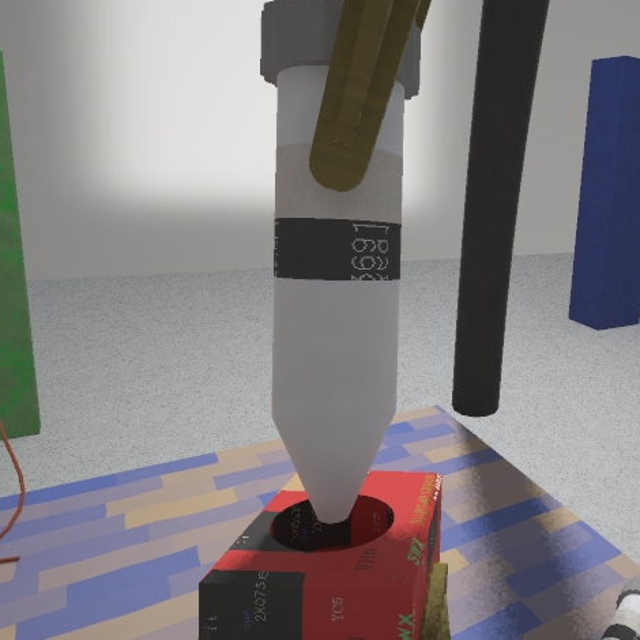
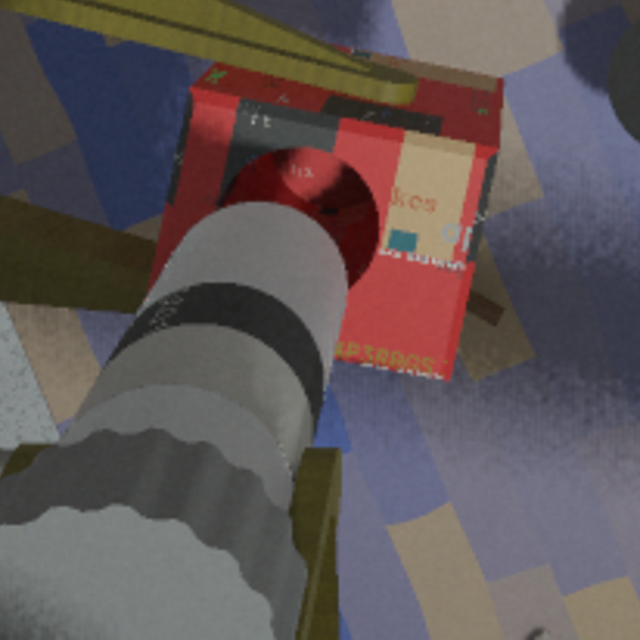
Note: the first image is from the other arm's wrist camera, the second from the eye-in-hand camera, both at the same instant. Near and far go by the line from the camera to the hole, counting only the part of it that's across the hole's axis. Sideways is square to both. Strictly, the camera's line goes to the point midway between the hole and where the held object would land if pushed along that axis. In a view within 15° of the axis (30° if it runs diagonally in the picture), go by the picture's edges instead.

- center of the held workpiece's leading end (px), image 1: (333, 516)
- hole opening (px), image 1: (334, 520)
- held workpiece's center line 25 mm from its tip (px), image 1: (336, 393)
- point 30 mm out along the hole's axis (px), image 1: (336, 376)
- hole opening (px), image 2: (297, 227)
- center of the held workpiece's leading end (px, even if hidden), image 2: (280, 232)
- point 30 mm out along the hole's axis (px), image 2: (257, 311)
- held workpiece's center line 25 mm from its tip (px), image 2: (252, 301)
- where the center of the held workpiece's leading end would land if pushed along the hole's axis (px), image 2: (282, 227)
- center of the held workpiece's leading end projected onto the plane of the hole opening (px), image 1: (333, 525)

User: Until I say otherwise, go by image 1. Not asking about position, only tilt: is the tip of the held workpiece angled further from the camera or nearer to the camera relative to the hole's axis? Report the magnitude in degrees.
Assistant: 2° nearer

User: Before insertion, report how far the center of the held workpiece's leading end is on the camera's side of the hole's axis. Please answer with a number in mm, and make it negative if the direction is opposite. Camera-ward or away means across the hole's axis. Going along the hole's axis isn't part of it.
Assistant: +2.2

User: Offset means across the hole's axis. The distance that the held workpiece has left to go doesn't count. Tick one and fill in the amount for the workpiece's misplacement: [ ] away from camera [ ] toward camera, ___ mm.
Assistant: Toward camera, 2.2 mm

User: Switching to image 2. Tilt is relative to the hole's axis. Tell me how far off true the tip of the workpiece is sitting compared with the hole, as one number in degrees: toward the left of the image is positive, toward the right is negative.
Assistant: 2°

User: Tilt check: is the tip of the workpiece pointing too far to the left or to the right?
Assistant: left
